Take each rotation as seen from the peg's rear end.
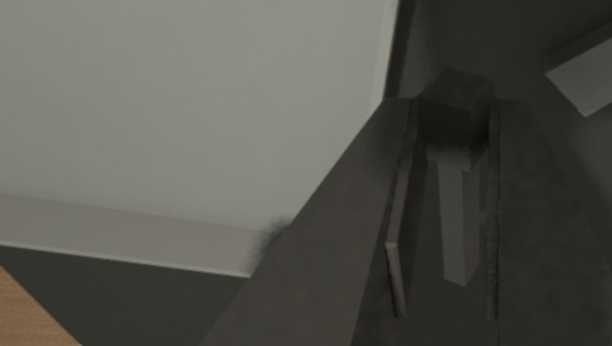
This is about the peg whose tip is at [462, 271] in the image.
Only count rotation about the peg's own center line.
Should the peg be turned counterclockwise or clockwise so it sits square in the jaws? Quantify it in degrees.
24° counterclockwise
